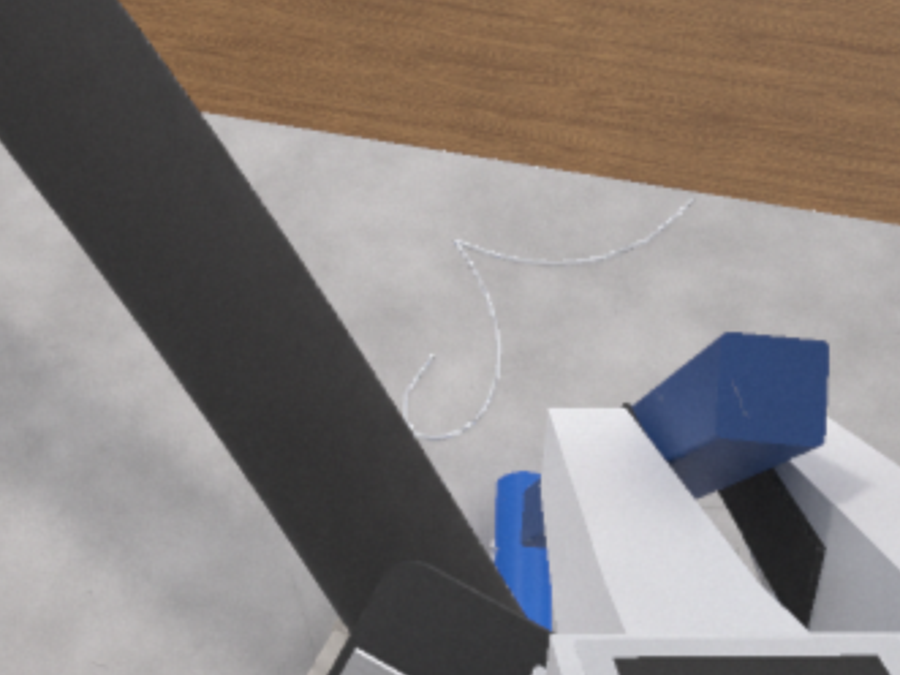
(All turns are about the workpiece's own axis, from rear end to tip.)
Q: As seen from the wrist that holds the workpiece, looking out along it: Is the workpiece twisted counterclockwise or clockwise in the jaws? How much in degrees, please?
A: clockwise, 6°
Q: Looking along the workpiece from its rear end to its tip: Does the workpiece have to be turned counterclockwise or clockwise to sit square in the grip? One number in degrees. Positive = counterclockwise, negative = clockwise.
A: 6
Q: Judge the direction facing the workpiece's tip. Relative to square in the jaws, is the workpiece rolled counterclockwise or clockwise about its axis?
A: counterclockwise
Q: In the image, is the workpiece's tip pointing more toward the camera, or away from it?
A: away
